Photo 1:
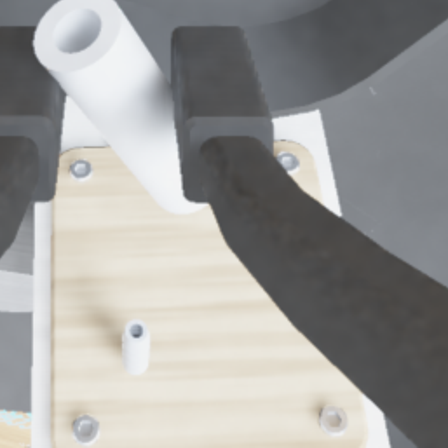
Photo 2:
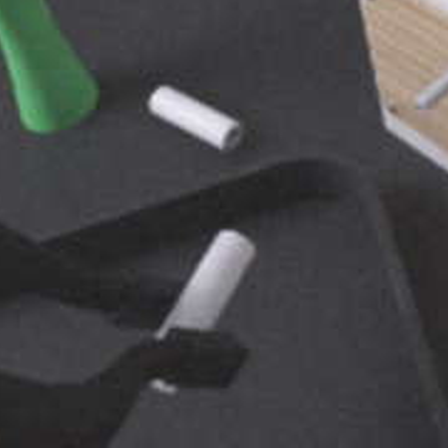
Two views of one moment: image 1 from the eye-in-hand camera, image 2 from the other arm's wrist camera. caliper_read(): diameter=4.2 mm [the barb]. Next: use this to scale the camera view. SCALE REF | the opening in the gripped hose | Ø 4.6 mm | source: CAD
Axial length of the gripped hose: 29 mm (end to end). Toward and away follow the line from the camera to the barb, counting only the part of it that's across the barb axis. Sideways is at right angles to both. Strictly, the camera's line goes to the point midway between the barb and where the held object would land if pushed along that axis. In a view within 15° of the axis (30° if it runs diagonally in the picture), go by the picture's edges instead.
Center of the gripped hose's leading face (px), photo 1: [186, 178]
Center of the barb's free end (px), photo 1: [136, 330]
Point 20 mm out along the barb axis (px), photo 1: [138, 280]
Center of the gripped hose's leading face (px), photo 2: [237, 242]
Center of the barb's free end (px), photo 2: [419, 108]
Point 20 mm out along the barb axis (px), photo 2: [355, 163]
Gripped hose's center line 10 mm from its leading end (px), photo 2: [211, 285]
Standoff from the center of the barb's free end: 48.7 mm
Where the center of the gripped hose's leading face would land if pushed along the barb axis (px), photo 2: [404, 98]
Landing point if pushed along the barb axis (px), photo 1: [169, 328]
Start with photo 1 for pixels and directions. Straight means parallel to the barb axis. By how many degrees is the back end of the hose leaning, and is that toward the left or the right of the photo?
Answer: 22°, toward the left.
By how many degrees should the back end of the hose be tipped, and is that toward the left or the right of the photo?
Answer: 22°, toward the right.
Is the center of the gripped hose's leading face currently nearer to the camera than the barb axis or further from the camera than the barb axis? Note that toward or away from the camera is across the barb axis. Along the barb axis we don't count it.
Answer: Further
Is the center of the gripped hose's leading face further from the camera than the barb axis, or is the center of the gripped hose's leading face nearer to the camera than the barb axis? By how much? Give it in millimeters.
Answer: Further, 0.9 mm
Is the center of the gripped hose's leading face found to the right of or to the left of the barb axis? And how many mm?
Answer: Right, 4.7 mm
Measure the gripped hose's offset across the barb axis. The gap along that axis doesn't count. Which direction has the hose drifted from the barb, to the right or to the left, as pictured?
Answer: It has drifted to the right.
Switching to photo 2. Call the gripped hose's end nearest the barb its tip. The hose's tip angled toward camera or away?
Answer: away
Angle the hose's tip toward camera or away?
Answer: toward
